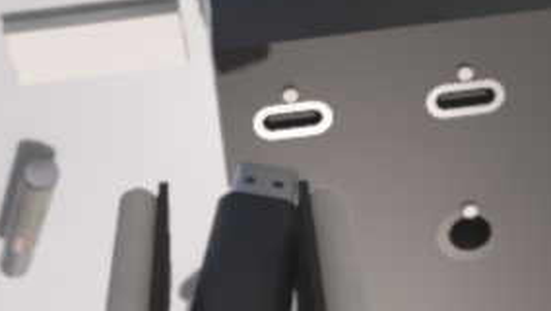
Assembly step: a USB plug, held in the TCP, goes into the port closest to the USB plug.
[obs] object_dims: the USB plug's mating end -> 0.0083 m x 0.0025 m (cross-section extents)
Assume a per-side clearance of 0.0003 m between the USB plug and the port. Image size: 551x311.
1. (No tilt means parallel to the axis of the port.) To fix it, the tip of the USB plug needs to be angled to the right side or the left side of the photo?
It needs to be angled to the left side.

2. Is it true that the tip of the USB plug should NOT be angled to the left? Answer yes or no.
no

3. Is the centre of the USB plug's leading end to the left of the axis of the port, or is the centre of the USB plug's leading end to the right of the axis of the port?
left

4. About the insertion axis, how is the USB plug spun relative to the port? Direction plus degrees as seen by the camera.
CW 7°

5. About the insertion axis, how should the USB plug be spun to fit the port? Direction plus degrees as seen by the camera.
CCW 7°

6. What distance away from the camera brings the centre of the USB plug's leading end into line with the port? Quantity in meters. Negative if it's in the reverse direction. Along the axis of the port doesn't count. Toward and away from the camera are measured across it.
-0.001

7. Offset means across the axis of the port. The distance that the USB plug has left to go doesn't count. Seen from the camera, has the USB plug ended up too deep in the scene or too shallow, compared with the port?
Too deep

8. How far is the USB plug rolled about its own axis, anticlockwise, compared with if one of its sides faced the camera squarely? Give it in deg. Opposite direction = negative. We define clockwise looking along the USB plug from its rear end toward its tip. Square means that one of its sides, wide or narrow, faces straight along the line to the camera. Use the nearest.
7

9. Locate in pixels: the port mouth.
[292, 120]

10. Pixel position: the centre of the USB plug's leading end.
[267, 170]

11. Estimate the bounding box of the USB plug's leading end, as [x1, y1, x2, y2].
[237, 160, 298, 181]

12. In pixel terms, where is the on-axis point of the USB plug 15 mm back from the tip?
[249, 269]

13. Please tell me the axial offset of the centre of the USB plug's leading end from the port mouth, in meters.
0.008 m

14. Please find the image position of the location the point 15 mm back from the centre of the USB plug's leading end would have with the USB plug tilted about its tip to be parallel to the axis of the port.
[280, 268]

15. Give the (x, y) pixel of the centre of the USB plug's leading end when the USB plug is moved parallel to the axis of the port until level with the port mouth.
[262, 130]
